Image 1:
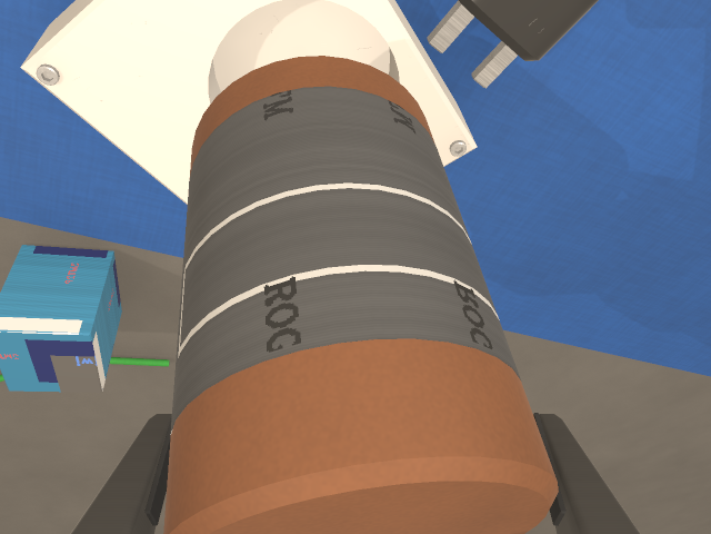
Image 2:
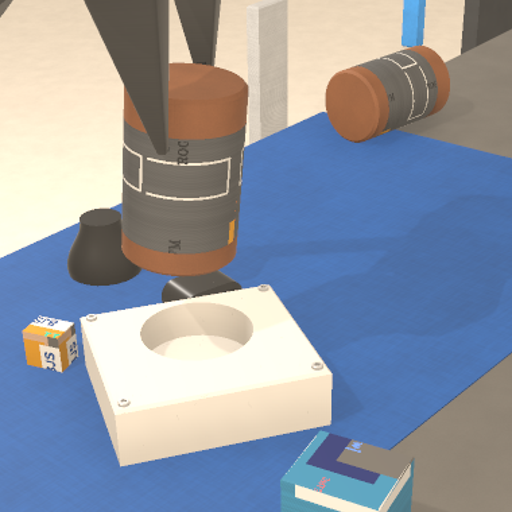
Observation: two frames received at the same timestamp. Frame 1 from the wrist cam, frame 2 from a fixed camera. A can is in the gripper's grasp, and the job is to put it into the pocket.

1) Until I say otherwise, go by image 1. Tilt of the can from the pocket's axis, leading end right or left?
left
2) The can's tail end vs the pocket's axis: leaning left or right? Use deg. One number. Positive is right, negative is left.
2
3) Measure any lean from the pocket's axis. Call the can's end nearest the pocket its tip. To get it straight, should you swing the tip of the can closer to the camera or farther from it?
farther
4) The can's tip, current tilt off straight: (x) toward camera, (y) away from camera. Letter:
x
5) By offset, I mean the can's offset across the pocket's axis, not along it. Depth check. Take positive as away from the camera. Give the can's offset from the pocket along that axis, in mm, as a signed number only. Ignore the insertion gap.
-7
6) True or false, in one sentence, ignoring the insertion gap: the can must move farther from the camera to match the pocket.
True, it must move farther from the camera.
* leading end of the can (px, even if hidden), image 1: (313, 160)
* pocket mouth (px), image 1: (306, 97)
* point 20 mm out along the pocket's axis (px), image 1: (309, 132)
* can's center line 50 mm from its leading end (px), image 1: (338, 332)
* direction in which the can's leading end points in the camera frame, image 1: [-0.14, -0.77, 0.63]
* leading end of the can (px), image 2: (178, 251)
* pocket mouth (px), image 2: (196, 330)
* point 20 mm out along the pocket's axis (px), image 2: (194, 296)
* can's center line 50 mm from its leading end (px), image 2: (183, 157)
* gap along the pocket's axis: 44 mm
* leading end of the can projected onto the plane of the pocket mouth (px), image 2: (183, 328)
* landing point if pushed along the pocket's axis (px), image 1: (305, 74)
